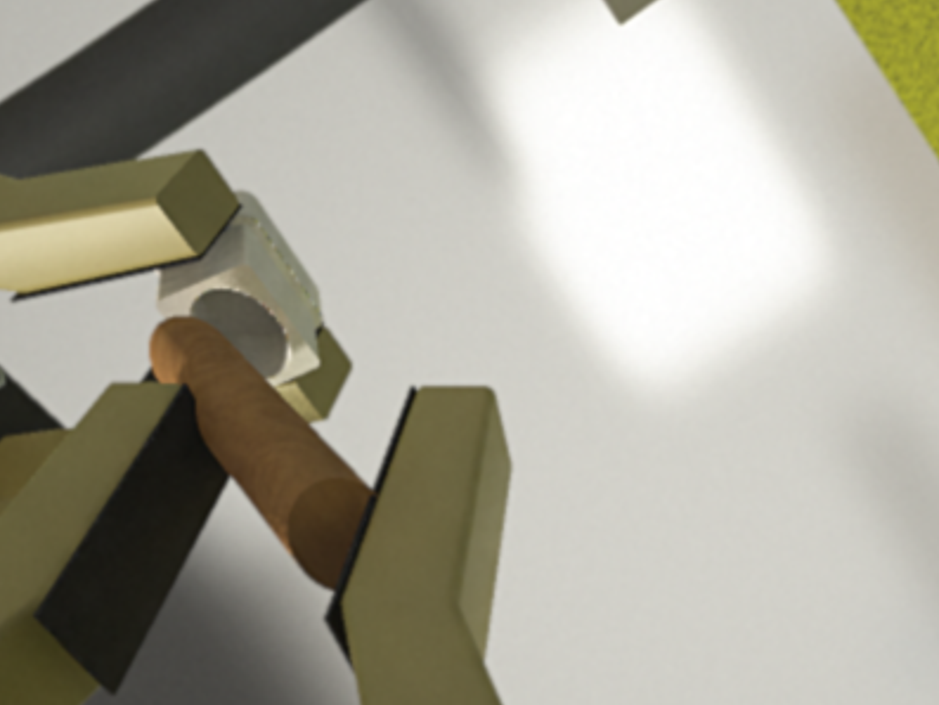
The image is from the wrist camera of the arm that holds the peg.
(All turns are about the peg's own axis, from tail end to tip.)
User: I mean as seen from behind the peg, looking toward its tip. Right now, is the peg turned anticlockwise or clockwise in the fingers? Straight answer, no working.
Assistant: anticlockwise
